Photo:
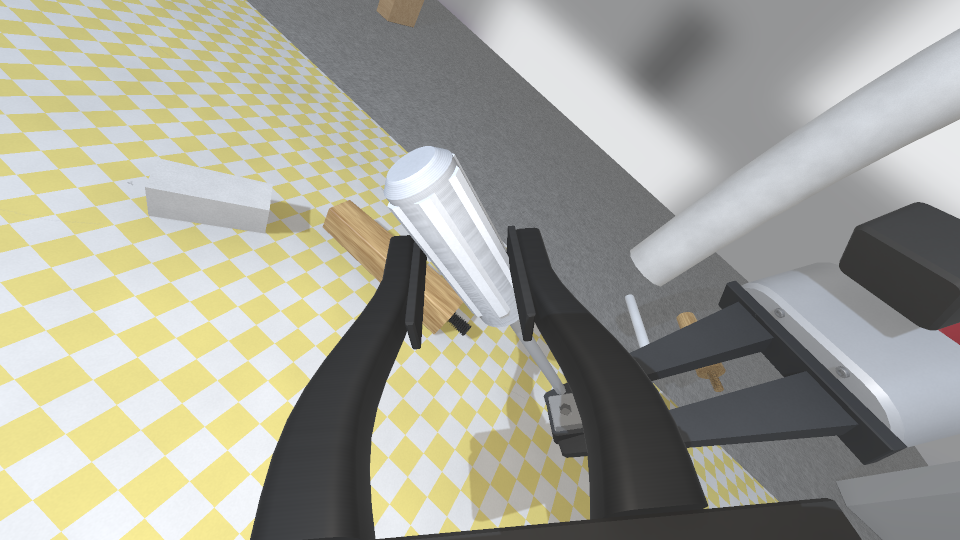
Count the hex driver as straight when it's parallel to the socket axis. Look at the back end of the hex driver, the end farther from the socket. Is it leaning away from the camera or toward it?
Toward it
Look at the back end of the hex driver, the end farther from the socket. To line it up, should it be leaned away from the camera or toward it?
Away
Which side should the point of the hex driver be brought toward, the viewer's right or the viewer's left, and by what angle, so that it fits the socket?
The viewer's left, 12.5°
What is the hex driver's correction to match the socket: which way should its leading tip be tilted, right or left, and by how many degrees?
Left, 12.5 degrees
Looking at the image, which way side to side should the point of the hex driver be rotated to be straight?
Left
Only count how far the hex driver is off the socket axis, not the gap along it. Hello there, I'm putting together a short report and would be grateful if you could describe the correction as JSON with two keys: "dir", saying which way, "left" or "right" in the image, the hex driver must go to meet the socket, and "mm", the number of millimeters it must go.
{"dir": "right", "mm": 1}
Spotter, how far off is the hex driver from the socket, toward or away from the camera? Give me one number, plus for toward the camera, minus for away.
-9 mm
